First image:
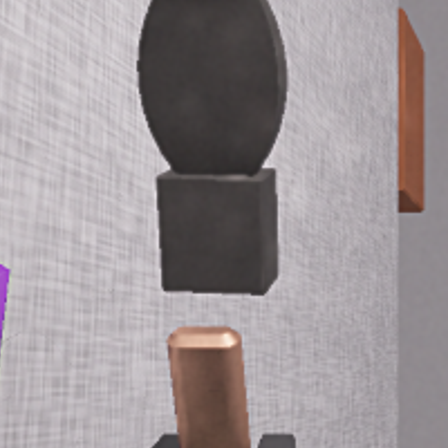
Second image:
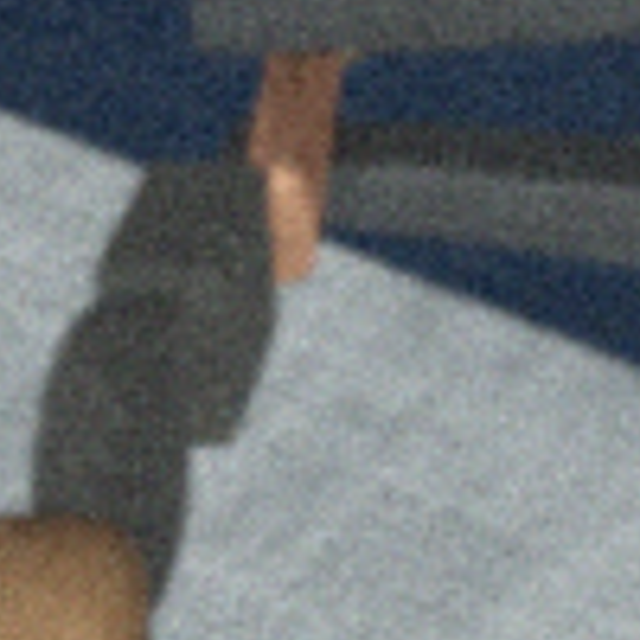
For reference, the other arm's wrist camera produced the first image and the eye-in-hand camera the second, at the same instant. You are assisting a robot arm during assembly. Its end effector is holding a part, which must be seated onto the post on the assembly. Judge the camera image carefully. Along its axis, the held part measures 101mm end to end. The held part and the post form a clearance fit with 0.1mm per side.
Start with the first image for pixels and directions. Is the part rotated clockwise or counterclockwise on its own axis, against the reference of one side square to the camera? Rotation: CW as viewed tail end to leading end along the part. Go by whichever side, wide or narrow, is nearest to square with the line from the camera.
clockwise
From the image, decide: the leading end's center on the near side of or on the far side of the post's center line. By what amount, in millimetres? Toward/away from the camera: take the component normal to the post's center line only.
far side, 4.0 mm
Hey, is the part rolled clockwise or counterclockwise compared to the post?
clockwise
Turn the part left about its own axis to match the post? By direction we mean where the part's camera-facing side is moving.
no
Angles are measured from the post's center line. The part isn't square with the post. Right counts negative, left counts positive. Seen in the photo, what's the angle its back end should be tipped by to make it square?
3°
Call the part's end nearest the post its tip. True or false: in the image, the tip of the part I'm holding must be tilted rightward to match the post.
True
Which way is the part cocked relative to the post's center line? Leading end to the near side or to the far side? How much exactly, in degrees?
near side, 6°
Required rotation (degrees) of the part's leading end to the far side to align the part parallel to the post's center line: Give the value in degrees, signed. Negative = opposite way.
6
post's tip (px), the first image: x=203, y=330
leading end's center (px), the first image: x=222, y=284
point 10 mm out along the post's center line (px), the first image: x=197, y=272
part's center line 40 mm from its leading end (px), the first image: x=212, y=28
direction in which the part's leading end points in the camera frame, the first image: [-0.02, 0.96, 0.27]
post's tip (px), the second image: x=278, y=235
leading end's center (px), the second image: x=214, y=247
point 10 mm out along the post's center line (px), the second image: x=269, y=294
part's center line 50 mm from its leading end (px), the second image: x=53, y=604
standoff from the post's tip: 5.9 mm
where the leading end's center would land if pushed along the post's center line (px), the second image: x=221, y=213
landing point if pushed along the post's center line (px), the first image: x=225, y=316
